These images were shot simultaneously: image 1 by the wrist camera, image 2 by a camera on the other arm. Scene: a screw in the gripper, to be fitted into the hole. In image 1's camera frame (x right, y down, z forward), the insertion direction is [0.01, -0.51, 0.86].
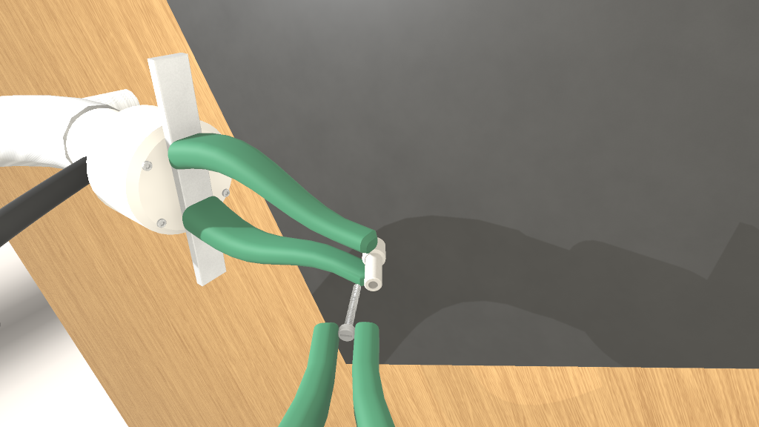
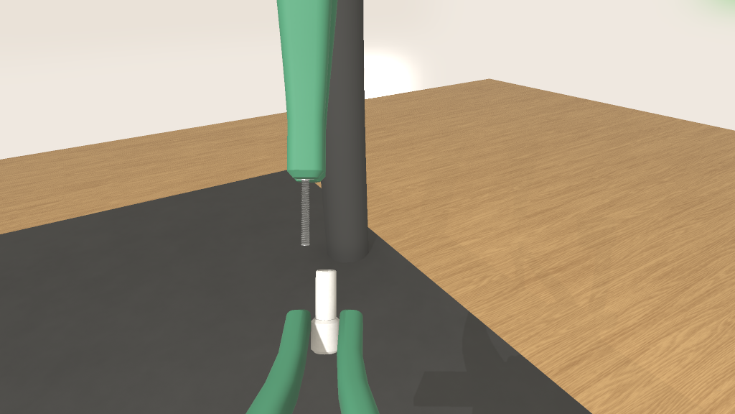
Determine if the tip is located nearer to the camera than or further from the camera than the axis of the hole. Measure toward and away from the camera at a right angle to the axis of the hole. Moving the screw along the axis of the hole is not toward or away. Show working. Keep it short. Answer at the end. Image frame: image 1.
Image 1: tip at x=357, y=286, hole at x=373, y=285
Image 2: tip at x=305, y=245, hole at x=325, y=270
Let g be the gap along the axis, d the offset away from image 1's camera, and s the offset to the right in image 1
s ≈ -6.1 mm
In image 1 it looks 0.8 mm out along the axis: 0.64 g + 0.77 d + 0.02 s = 0.8
In image 2 it looks 8.4 mm out along the axis: 1.0 g - 0.01 d + 0.1 s = 8.4
Solving: g = 8.9 mm, d = -6.2 mm
Answer: Nearer

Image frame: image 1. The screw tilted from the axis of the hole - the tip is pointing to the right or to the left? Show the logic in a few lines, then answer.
Tip at x=357, y=286
20 mm back along its center line: x=348, y=325
If it were straight, that would be at x=354, y=325
The difference has a component of 5.9 px to the left
At about 2.97 px/mm, that's 5.9 / 2.97 = 2.0 mm
Its tail end leans asin(2.0 / 20) = 6° that way, so its tip points to the right
Answer: Right
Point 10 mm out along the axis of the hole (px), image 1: x=372, y=302
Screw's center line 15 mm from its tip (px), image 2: x=305, y=200
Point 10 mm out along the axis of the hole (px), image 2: x=326, y=241
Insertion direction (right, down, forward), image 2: [0.00, 1.00, -0.04]
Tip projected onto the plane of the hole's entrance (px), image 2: x=305, y=272
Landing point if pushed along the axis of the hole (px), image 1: x=358, y=271
